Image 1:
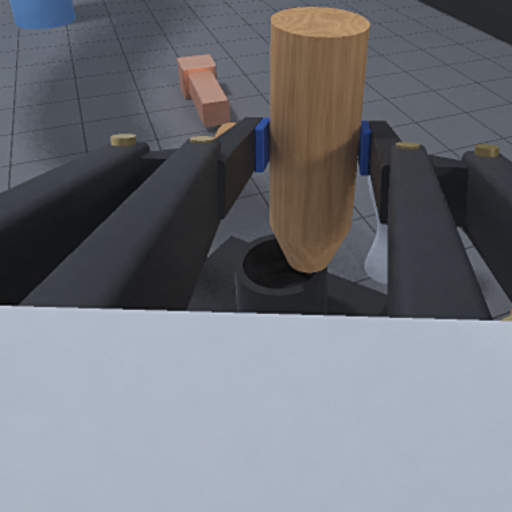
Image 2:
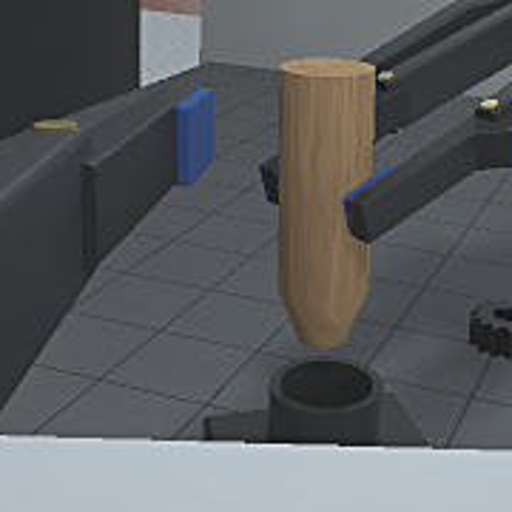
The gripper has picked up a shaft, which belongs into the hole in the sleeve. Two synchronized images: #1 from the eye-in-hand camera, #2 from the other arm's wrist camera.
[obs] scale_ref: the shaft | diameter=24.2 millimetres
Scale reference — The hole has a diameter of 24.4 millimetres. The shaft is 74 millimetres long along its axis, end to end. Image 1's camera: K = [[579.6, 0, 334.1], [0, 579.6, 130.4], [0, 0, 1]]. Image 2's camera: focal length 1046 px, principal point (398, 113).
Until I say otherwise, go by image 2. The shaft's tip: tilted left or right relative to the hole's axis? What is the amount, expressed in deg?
1° right

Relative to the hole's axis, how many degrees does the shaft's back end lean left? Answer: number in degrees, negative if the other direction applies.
+1

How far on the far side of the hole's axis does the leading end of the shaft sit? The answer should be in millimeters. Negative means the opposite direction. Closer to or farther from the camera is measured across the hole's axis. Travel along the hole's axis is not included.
+11

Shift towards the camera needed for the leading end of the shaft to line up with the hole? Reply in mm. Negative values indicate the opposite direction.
+11

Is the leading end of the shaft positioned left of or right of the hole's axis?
Left

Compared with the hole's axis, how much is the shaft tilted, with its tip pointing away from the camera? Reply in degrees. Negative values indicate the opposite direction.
-1

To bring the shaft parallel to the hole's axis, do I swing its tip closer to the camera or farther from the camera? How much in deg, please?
1° farther

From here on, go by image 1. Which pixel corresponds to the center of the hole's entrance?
(281, 262)

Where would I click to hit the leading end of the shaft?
(308, 258)

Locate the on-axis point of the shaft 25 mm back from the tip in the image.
(312, 189)

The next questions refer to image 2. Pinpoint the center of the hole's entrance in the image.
(326, 383)

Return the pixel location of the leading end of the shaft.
(322, 337)

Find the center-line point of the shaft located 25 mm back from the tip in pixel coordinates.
(323, 250)

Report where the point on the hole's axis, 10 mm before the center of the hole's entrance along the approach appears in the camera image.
(328, 348)

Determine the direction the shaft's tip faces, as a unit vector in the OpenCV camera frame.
[-0.04, 0.97, 0.23]

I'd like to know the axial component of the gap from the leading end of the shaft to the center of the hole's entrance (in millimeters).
7

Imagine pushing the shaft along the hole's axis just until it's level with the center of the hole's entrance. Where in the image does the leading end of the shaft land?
(320, 362)

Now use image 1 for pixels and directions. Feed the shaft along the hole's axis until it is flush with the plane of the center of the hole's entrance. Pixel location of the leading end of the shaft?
(308, 277)

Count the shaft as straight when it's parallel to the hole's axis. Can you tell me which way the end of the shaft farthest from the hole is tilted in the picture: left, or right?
Right

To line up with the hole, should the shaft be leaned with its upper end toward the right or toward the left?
Its upper end should be leaned toward the left.
